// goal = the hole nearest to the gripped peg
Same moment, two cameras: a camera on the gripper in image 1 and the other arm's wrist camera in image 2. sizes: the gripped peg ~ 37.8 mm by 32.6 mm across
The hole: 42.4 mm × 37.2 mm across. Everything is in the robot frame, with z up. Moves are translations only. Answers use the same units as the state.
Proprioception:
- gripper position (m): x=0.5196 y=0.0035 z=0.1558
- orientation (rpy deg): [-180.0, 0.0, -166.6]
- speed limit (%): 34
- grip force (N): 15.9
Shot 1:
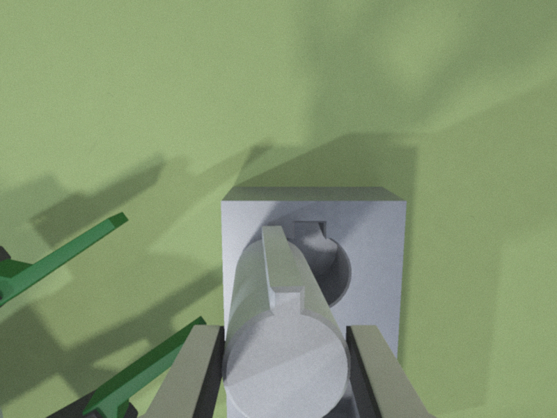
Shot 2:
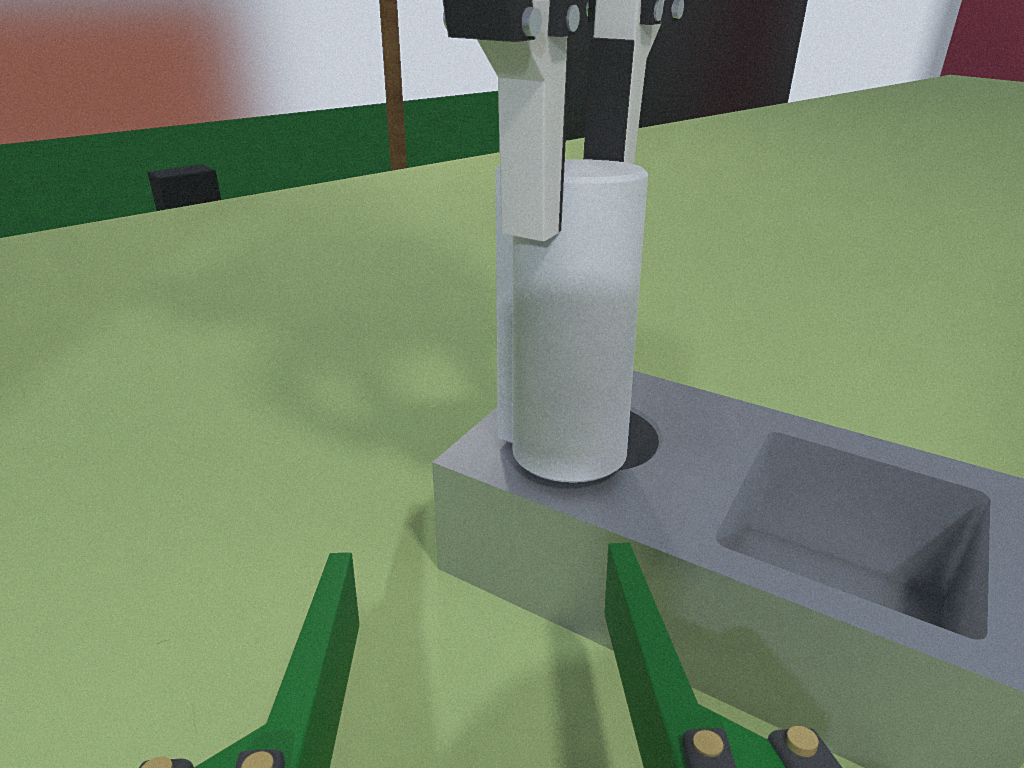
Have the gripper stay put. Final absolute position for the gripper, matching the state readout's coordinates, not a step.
x=0.5196 y=0.0035 z=0.1558
